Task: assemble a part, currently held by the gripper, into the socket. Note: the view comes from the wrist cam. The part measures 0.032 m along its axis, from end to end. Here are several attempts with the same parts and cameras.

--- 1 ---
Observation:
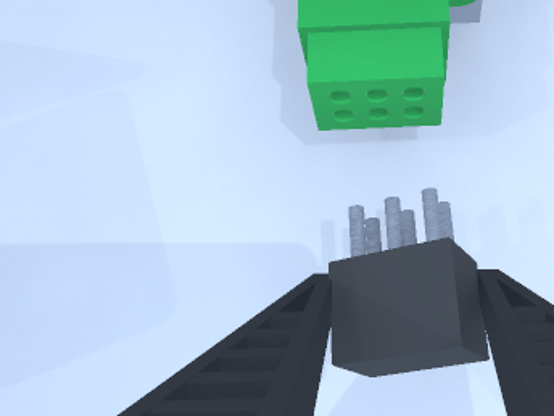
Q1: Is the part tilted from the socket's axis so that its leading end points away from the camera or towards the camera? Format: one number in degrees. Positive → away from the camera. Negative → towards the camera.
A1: 0
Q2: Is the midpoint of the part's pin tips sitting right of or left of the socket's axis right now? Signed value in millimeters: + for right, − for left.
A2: 3.8
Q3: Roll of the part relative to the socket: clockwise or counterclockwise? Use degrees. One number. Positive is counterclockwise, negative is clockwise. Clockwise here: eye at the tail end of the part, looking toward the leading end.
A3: 22
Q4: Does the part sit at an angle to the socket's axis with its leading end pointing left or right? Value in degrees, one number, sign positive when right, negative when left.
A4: -2
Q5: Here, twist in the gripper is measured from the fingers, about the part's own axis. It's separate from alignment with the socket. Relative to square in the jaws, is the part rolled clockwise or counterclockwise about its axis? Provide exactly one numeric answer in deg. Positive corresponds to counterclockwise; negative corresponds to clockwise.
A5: 22
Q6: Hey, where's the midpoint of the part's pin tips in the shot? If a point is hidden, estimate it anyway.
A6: (399, 206)
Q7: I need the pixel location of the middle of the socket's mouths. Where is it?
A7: (377, 105)
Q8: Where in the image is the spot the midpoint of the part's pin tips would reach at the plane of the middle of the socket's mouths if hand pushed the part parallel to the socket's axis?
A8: (395, 103)
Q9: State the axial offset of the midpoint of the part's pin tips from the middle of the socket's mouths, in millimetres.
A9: 24.7 mm

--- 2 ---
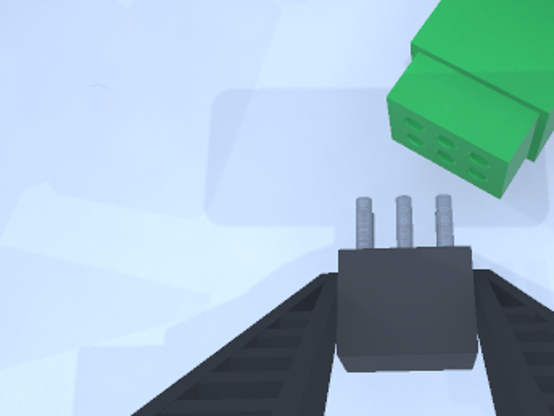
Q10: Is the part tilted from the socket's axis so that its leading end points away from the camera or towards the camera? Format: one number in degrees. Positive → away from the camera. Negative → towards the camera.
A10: 12
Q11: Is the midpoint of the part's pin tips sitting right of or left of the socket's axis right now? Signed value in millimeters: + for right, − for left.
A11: -0.7
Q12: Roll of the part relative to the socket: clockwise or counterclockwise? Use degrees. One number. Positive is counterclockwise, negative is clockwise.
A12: 0
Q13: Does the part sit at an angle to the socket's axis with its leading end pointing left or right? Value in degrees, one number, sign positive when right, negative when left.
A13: -32
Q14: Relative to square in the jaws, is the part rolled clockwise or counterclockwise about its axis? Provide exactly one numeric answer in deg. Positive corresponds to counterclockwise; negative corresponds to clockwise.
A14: 1
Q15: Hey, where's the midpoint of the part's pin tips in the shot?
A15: (404, 206)
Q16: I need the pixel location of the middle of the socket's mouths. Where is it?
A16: (445, 150)
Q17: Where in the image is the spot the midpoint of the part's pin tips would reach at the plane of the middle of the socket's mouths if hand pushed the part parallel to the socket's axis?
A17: (444, 144)
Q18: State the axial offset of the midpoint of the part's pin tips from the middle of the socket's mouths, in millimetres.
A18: 16.3 mm

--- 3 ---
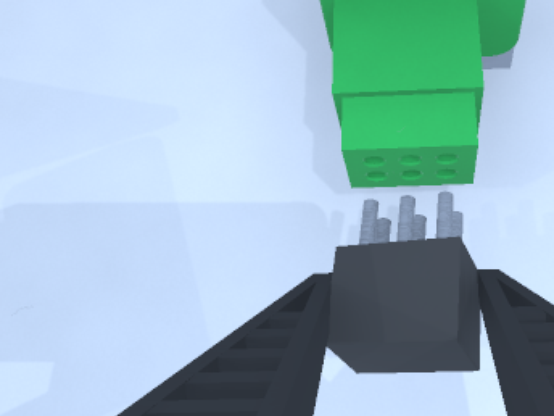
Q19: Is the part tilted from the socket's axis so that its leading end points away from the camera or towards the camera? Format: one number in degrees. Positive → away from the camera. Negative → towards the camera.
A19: 9
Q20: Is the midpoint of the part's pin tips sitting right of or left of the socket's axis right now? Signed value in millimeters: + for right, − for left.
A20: 0.3
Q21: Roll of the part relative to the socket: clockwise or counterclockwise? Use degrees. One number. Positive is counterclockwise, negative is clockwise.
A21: 16
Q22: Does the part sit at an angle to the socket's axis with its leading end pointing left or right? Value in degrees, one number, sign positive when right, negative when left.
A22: 5
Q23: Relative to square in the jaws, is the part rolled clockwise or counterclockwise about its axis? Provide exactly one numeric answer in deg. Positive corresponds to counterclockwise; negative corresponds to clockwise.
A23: 17
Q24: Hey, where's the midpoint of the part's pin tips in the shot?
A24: (413, 208)
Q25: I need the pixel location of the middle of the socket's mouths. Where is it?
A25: (410, 167)
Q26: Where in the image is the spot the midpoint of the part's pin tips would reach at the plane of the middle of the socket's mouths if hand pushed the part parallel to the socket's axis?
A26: (411, 155)
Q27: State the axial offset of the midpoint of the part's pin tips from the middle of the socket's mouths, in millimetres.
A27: 12.3 mm

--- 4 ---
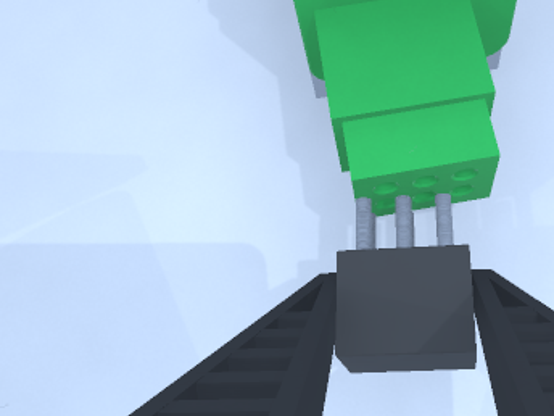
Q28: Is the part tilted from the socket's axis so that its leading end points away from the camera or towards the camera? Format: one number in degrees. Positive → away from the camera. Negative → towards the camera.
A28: 1
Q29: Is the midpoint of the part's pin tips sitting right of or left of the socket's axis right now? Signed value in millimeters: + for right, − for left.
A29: -4.8
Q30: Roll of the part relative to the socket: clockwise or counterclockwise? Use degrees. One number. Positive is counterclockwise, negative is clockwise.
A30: 4
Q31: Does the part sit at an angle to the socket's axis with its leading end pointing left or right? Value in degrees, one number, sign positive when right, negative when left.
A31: 9
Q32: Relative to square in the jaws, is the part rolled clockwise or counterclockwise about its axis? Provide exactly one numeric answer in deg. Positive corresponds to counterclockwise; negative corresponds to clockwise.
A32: 4
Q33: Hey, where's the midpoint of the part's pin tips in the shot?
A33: (404, 206)
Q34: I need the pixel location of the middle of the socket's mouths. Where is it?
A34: (425, 189)
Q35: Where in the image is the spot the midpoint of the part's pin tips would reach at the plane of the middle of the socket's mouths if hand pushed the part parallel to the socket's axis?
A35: (403, 198)
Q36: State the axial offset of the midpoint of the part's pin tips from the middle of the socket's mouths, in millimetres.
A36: 1.7 mm

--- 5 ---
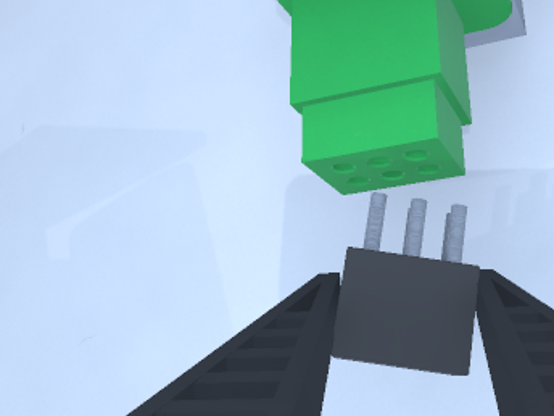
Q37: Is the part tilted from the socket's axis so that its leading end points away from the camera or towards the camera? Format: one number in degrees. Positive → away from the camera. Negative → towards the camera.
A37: -6
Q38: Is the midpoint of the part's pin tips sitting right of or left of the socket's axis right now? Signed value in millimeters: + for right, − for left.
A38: 6.2
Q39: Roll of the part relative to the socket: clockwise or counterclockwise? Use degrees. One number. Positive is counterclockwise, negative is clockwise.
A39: -23
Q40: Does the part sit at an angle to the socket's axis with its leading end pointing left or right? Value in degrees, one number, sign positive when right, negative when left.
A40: 10
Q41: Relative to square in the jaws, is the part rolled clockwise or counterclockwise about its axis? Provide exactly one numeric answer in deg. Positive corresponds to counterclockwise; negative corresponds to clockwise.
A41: -4
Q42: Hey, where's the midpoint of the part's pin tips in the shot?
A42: (417, 204)
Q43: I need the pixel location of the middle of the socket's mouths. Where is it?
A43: (386, 169)
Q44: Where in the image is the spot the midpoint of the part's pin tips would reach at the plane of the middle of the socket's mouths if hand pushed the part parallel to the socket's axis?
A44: (415, 164)
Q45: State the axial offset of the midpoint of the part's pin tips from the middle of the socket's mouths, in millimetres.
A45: 8.9 mm

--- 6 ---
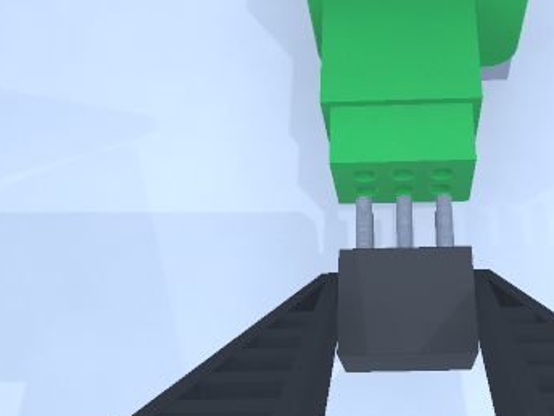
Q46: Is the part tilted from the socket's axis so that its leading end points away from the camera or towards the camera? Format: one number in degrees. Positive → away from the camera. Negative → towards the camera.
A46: 0
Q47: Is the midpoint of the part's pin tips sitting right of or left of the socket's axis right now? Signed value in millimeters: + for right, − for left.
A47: 0.0
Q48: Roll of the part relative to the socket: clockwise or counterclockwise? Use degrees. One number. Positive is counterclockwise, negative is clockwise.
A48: 0
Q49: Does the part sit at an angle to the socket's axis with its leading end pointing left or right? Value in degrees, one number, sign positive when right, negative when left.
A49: 0
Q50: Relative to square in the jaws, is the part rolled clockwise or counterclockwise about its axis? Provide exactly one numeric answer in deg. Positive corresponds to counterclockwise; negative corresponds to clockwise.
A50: 0
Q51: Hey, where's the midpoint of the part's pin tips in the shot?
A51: (403, 206)
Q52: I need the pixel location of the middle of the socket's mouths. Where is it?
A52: (403, 183)
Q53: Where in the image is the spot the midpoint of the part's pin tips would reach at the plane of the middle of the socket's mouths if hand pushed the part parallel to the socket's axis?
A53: (403, 183)
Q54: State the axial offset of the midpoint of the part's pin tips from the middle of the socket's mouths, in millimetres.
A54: 5.1 mm

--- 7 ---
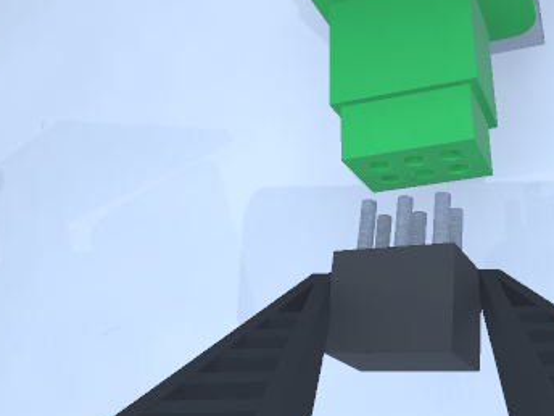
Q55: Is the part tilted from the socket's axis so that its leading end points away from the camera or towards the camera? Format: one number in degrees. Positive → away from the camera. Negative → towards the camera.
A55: 4
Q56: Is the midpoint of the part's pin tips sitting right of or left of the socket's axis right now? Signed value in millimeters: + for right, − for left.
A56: -1.9
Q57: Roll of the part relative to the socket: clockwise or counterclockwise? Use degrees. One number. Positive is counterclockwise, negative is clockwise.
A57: 5
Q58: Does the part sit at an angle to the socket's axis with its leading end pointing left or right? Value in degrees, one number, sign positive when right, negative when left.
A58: 6
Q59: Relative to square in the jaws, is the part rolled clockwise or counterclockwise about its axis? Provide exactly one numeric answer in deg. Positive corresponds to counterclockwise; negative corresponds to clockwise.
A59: 21
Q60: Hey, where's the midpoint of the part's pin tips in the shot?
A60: (412, 206)
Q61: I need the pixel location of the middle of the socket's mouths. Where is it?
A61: (419, 168)
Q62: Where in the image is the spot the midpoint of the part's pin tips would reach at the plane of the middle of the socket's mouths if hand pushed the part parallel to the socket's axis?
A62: (410, 156)
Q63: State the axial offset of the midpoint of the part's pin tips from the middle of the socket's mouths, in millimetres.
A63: 11.3 mm

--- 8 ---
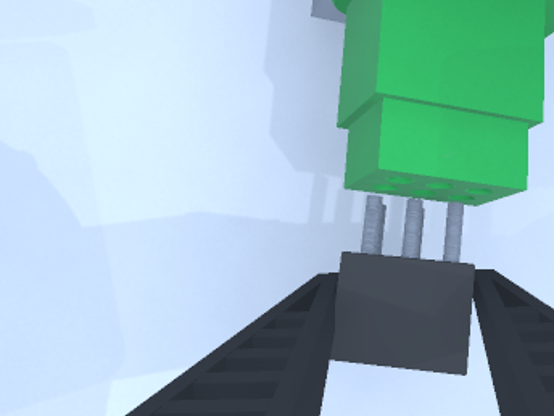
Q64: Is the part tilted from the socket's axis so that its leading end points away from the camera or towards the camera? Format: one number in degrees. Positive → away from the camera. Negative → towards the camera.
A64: 1
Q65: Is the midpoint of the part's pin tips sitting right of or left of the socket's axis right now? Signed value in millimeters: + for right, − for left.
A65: -3.0
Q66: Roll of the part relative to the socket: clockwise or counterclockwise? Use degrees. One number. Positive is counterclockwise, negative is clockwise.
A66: 25
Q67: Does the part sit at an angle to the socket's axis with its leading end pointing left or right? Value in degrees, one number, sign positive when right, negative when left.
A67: 2
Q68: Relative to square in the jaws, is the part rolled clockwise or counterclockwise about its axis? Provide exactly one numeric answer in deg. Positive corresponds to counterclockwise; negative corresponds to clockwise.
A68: 4
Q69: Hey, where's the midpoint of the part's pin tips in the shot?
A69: (416, 204)
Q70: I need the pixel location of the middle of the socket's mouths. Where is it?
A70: (432, 189)
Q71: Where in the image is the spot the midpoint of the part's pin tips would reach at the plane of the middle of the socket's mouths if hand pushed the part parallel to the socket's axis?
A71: (416, 197)
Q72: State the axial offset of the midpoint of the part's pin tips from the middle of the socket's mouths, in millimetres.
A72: 1.5 mm
